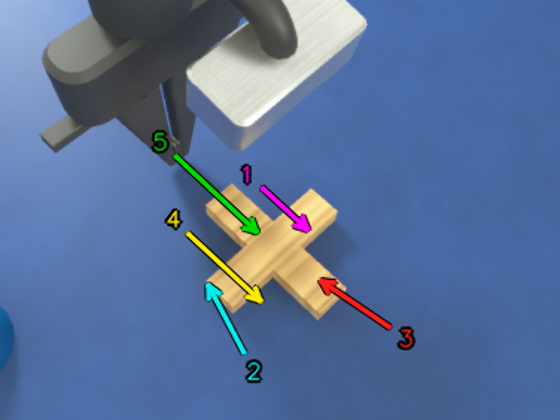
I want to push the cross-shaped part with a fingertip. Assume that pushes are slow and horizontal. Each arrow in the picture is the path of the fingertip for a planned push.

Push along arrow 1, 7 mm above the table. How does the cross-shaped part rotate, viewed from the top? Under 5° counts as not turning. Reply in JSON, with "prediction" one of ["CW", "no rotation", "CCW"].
{"prediction": "CW"}
